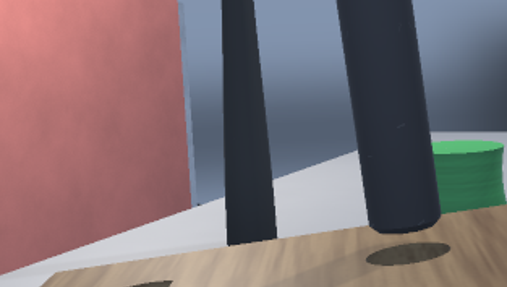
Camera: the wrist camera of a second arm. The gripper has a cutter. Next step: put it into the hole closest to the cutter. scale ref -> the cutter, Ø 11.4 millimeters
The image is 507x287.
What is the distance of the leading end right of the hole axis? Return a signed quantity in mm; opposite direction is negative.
0.3
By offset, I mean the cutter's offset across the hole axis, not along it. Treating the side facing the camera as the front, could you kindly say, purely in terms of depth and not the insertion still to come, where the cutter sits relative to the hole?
Behind it
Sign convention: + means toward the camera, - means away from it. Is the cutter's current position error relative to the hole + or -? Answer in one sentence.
The error is -.
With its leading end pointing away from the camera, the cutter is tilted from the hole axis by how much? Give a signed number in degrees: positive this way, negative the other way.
0.0
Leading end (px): (406, 227)
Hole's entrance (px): (408, 253)
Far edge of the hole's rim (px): (406, 243)
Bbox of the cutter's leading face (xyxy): [377, 219, 435, 234]
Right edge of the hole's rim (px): (450, 247)
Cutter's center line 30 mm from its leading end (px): (379, 35)
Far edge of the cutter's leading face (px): (405, 221)
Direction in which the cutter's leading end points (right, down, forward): [0.14, 0.98, 0.12]
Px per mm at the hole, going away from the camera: 1.6
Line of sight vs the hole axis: 76.5°
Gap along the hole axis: 2.6 mm
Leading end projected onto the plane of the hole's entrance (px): (408, 243)
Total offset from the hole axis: 6.8 mm
